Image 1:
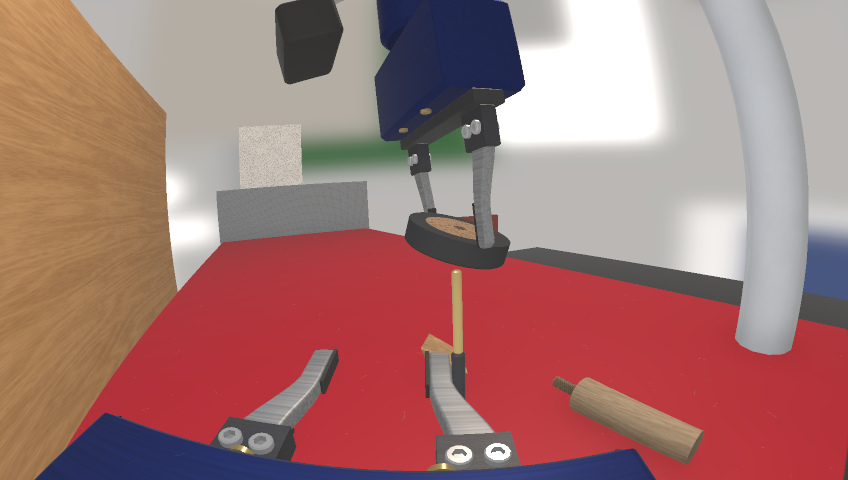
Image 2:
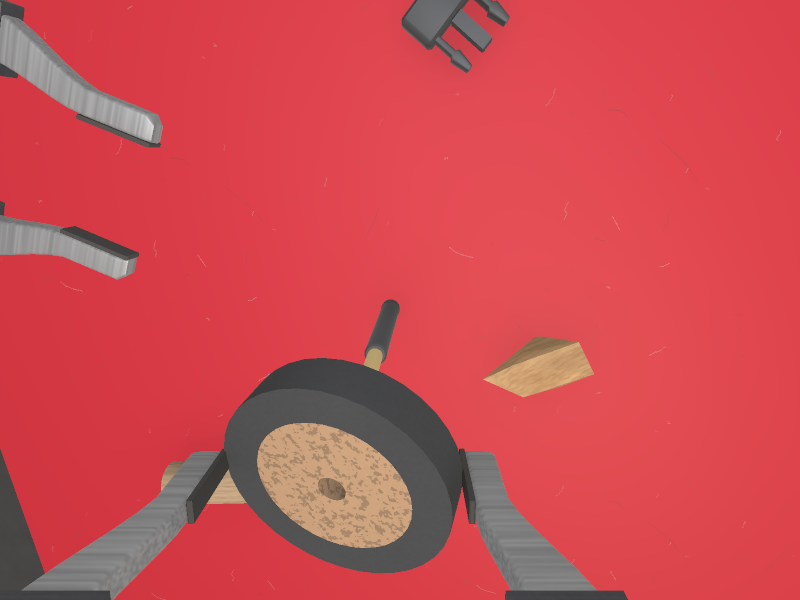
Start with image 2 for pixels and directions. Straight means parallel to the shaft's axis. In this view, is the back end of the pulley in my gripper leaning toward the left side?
Yes
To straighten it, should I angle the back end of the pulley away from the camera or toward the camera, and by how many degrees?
Toward the camera, 15 degrees
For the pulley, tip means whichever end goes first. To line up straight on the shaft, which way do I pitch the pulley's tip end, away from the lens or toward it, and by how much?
Away from the lens, 15°
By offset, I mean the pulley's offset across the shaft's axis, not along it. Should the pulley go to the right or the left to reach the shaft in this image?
The left
